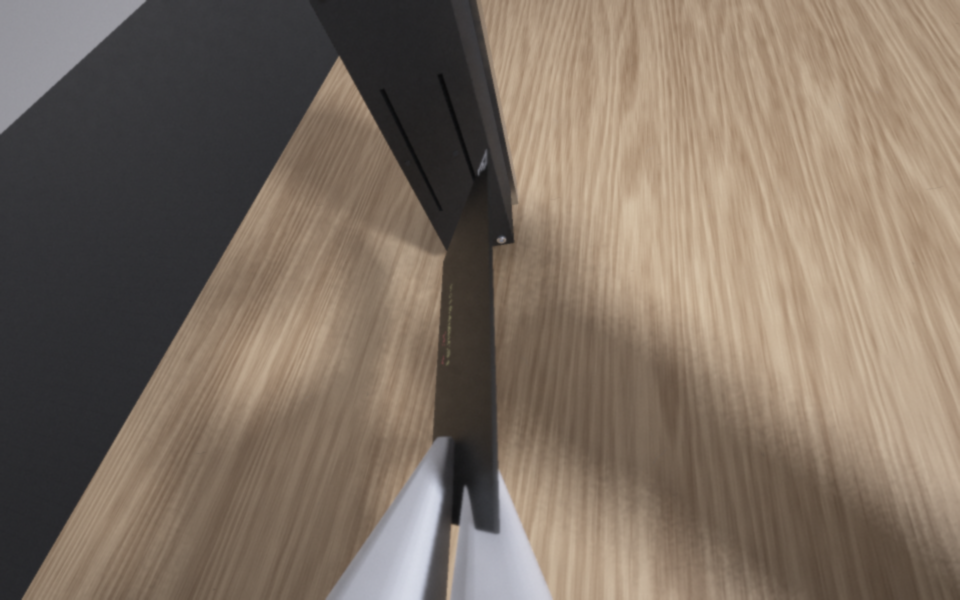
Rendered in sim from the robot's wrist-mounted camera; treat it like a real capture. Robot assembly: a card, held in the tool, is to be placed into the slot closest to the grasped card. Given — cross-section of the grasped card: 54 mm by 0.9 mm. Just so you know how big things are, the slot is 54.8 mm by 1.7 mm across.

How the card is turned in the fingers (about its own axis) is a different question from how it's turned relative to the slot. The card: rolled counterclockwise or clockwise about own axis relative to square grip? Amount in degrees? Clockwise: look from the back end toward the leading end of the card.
clockwise, 30 deg
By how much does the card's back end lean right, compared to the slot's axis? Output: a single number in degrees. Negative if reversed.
-1
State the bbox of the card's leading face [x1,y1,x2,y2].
[443, 151, 488, 259]
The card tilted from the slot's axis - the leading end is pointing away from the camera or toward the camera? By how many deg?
away, 1 deg
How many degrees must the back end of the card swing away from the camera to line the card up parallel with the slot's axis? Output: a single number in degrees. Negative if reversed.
1
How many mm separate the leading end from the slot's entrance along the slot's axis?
27.4 mm
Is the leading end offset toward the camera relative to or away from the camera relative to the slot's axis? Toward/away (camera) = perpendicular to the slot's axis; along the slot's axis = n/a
away
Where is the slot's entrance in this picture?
(465, 150)
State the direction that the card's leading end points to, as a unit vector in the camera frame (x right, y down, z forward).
[0.00, -0.87, 0.49]
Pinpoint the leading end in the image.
(462, 215)
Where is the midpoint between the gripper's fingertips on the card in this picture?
(463, 439)
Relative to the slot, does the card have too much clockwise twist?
Yes.
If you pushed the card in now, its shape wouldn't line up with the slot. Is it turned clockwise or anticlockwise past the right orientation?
It's turned clockwise past it.
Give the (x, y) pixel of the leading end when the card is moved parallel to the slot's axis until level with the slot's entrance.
(463, 157)
